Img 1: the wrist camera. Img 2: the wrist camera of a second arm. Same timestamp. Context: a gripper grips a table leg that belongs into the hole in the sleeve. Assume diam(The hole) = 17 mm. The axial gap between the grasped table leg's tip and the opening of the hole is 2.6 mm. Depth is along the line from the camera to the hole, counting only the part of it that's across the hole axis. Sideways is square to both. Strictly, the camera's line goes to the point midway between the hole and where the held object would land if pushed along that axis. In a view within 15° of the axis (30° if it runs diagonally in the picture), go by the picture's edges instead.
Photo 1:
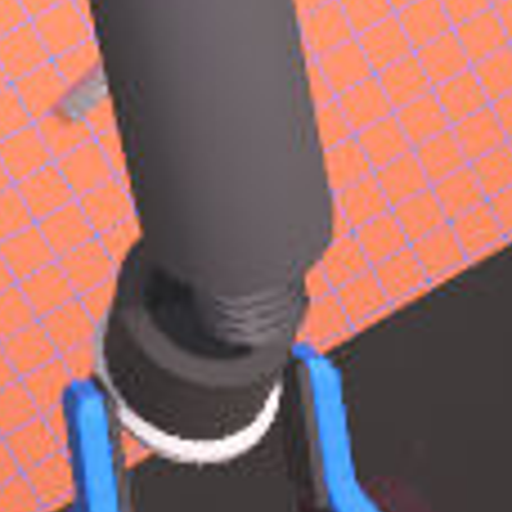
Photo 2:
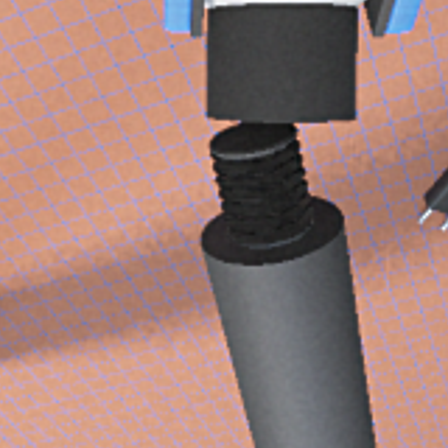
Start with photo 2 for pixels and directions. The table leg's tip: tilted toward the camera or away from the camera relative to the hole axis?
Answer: Toward
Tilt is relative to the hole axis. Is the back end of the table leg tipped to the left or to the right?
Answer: right
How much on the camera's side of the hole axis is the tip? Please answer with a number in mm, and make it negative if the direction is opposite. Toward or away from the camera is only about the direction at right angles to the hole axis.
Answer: 3.7
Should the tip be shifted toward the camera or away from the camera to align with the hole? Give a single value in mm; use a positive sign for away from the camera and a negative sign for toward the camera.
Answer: 3.7
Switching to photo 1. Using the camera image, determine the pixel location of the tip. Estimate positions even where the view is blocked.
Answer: (252, 303)
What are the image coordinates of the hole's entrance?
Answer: (206, 298)
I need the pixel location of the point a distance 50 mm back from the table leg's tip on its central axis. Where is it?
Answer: (197, 38)
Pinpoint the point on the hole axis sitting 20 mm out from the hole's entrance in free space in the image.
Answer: (231, 226)
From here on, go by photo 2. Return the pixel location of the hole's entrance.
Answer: (280, 118)
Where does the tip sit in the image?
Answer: (251, 134)
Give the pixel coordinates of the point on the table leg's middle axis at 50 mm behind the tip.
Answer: (300, 375)
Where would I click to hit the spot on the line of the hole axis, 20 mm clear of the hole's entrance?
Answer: (279, 231)
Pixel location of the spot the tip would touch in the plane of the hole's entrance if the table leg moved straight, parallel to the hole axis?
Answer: (252, 119)
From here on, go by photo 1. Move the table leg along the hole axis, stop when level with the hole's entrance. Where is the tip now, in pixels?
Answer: (249, 311)
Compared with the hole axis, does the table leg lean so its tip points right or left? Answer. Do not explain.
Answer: Right
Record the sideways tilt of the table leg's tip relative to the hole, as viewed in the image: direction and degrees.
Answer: Right, 20°
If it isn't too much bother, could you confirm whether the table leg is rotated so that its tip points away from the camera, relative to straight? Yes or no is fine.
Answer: No
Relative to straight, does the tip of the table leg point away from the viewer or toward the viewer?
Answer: toward
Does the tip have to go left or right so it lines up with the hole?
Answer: Left
